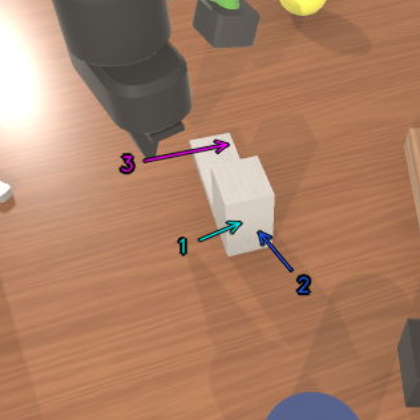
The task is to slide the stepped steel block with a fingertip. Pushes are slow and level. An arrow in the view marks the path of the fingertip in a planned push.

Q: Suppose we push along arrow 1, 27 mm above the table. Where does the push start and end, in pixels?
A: From (199, 240) to (239, 223)

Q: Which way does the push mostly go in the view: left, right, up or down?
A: right

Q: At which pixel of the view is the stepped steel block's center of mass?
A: (236, 197)

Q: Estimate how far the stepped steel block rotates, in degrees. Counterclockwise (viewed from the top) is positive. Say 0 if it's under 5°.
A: 18
